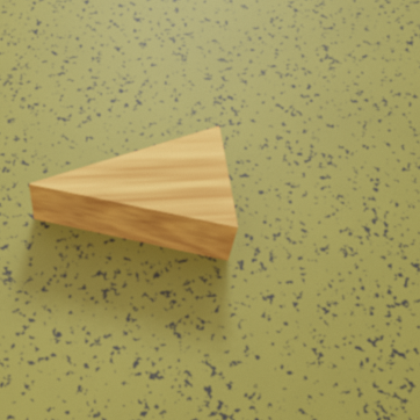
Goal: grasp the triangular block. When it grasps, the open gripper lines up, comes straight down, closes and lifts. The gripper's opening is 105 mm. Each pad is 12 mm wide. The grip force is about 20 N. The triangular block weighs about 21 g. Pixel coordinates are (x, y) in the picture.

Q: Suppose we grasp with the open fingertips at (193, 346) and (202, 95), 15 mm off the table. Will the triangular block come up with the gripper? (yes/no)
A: yes
